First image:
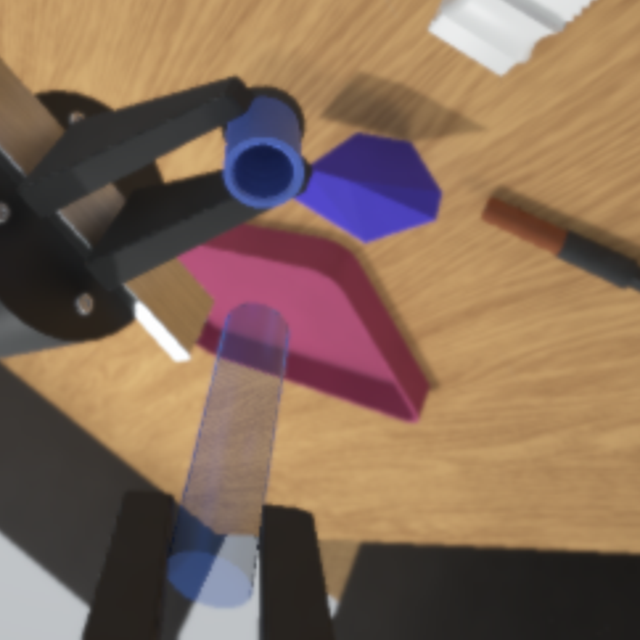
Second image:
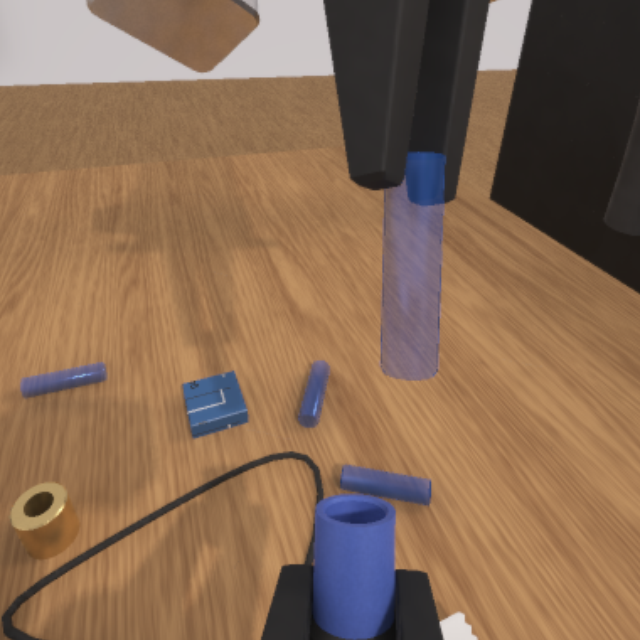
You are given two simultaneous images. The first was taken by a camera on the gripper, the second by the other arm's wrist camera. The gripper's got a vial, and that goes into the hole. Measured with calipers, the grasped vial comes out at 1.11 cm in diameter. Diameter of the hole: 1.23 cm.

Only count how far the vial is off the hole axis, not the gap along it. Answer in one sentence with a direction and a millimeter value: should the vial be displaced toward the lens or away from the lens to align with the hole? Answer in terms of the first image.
It should be displaced 12.9 mm toward the lens.
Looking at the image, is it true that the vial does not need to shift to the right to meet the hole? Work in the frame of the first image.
No
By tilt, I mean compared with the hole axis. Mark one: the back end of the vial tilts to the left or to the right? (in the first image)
left
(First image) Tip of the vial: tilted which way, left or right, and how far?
9° to the right
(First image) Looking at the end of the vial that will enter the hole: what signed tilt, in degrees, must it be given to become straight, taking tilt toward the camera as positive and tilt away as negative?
-6°
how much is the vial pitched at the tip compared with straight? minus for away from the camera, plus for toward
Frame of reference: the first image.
+6°
